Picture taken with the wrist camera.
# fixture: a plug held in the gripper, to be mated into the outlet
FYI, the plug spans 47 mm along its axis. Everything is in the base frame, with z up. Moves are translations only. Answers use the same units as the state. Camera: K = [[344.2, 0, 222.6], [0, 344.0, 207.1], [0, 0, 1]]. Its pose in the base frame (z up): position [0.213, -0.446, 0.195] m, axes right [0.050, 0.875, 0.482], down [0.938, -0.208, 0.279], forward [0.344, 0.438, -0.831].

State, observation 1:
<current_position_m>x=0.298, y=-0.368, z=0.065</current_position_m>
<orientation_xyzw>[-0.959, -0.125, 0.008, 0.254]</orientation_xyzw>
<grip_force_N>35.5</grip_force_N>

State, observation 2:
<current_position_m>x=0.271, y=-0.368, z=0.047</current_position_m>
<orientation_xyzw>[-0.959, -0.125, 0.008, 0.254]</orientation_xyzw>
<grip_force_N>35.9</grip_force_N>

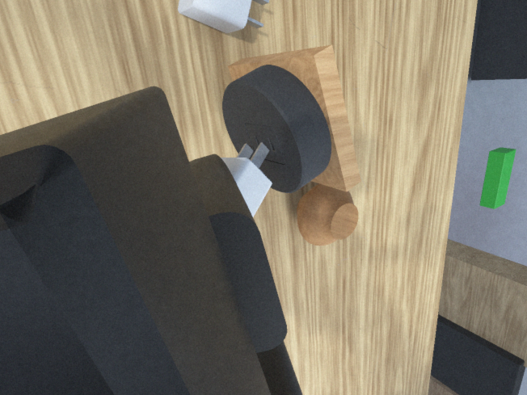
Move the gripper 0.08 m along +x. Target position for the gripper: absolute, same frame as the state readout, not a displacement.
x=0.351, y=-0.368, z=0.047
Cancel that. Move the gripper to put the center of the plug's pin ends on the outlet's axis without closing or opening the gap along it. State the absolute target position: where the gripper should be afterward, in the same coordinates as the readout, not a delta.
x=0.272, y=-0.368, z=0.048
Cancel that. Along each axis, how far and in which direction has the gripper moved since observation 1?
x=-0.027, y=0.000, z=-0.018
